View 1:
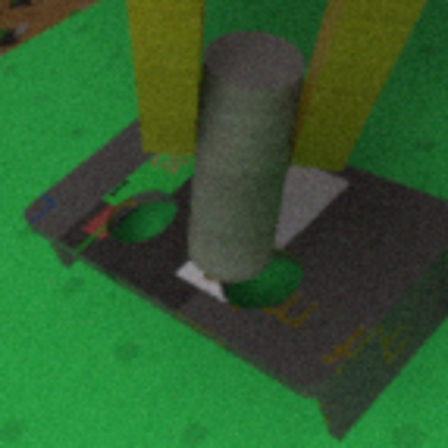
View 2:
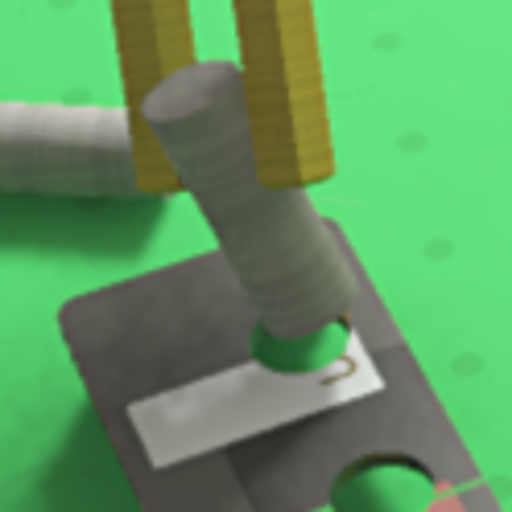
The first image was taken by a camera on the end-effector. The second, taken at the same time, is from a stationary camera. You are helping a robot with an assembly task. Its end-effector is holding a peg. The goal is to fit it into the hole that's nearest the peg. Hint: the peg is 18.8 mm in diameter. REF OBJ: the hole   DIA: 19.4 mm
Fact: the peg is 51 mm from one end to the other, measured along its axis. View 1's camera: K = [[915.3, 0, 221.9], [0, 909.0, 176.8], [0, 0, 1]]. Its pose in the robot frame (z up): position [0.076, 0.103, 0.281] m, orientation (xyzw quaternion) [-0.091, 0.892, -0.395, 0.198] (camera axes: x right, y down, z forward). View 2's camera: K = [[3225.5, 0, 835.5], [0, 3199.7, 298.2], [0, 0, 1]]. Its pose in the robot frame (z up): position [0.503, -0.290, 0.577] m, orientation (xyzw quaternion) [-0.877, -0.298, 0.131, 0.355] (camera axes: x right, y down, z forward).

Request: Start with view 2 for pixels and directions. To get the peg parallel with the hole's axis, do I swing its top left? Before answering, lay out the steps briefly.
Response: Tip at (312, 306)
50 mm back along its center line: (193, 94)
If it were straight, that would be at (274, 110)
The difference has a component of 77.0 px left
At about 5.71 px/mm, that's 77.0 / 5.71 = 13.5 mm
Its top leans asin(13.5 / 50) = 16° that way, so its tip points right
=> no

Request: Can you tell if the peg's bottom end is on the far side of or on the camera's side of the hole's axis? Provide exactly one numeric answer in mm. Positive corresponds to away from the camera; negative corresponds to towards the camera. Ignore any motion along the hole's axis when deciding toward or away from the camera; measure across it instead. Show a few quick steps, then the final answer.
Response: View 2: tip at (312, 306), hole at (299, 337)
View 1: tip at (230, 249), hole at (261, 277)
Let g be the gap along the axis, d the offset away from view 2's camera, and s the offset to the right in view 2
s ≈ 3.5 mm
In view 2 it looks 5.4 mm out along the axis: 0.7 g + 0.71 d = 5.4
In view 1 it looks 8.2 mm out along the axis: 0.72 g - 0.66 d - 0.24 s = 8.2
Solving: g = 10.3 mm, d = -2.5 mm
=> -2.5

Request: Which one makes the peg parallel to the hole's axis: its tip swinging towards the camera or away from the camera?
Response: away

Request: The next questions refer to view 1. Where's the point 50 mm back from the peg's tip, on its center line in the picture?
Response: (253, 64)

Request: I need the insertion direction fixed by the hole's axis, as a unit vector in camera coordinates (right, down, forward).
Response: [0.28, 0.74, 0.61]

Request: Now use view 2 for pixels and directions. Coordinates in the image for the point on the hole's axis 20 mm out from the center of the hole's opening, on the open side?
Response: (284, 264)

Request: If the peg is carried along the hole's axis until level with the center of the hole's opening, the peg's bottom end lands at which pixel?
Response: (319, 343)

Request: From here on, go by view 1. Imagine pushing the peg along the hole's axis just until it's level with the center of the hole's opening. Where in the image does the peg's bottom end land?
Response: (242, 280)

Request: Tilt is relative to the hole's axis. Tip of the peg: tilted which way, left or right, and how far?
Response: 19° to the left

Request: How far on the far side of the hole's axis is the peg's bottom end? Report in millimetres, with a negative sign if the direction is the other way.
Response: 1.3
